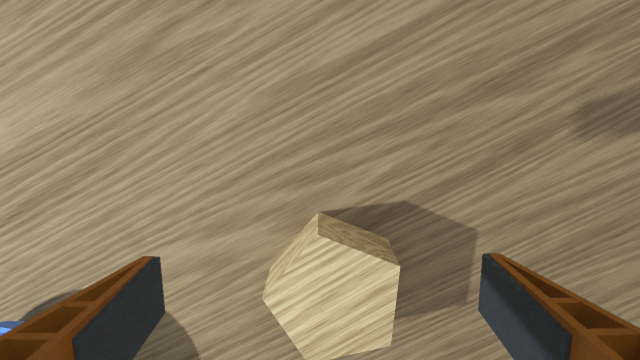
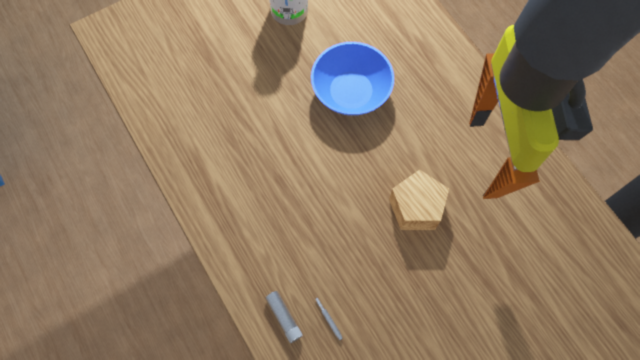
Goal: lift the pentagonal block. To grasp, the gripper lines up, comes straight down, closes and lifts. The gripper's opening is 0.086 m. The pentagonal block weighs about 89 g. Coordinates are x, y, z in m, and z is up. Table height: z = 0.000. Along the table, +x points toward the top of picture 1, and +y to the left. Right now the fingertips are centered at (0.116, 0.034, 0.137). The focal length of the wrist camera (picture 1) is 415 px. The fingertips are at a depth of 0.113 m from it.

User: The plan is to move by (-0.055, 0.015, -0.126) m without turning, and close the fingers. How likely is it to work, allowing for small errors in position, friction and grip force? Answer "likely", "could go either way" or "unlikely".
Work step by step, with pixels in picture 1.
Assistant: Open fingertips: (223, 274) and (367, 273)
Their height above the table: 0.011 m
Way in: a finger hits the pentagonal block at (375, 283).
Answer: unlikely

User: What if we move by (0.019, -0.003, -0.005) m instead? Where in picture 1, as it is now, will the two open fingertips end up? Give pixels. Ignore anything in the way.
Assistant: (175, 210) and (487, 207)

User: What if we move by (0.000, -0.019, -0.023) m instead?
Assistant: (246, 251) and (509, 249)

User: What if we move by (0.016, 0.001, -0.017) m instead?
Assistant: (177, 210) and (461, 208)

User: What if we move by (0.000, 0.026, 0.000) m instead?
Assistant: (68, 284) and (384, 282)

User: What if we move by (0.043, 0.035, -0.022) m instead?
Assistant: (62, 118) and (346, 116)

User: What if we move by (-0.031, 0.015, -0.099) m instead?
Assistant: (208, 253) and (373, 252)

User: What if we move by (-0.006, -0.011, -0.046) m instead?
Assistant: (236, 243) and (461, 241)

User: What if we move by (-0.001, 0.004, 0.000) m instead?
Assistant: (148, 288) and (463, 285)
